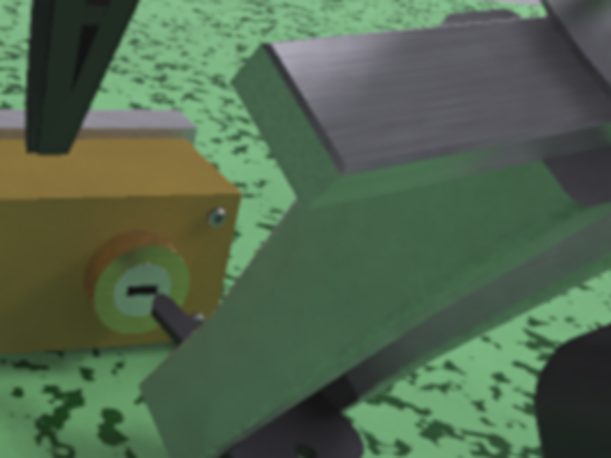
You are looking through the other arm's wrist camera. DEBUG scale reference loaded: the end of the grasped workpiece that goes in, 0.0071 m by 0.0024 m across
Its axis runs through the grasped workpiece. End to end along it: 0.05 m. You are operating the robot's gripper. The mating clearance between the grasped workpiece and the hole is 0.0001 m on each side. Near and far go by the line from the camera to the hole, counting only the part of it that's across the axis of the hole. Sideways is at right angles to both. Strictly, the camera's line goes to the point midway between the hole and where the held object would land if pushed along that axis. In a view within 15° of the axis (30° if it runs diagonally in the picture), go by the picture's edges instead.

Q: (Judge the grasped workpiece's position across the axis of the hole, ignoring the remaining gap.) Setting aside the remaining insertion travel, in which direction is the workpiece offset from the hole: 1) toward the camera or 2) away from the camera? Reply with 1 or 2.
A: 1
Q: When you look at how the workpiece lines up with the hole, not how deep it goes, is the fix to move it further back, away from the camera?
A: Yes
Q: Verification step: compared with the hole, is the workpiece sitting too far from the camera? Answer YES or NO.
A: NO
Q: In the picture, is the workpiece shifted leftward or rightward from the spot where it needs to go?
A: It's shifted rightward.
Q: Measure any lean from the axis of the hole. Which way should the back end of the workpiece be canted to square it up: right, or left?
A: It should be canted left.
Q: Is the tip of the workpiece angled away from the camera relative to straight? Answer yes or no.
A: no
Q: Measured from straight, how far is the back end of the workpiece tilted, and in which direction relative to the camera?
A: 16°, away from the camera
